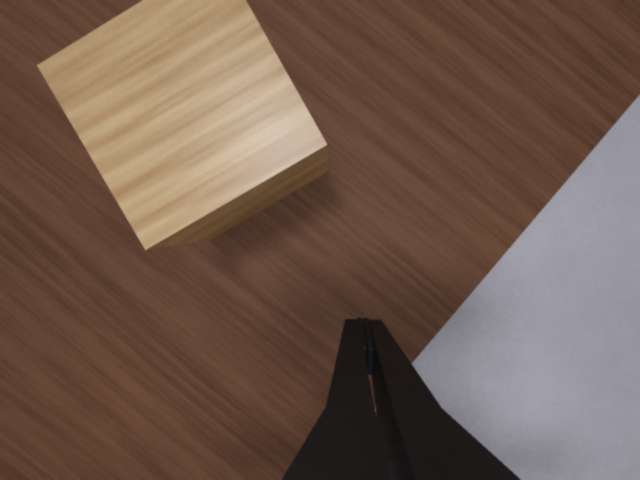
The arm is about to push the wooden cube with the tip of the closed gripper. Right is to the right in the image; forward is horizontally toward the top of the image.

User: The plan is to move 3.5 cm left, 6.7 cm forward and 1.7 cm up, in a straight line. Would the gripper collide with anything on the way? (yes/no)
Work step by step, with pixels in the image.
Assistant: Path of the gripper's tip: (362, 329) to (221, 72)
Height above the table: 1.6 cm to 3.4 cm
After 4.2 cm, a finger hits the wooden cube at (272, 189).
Answer: yes

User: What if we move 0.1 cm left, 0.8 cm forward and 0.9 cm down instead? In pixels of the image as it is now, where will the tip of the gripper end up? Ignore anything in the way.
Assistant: (355, 295)

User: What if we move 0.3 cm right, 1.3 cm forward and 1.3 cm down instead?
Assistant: (367, 277)

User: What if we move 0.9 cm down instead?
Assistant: (359, 321)
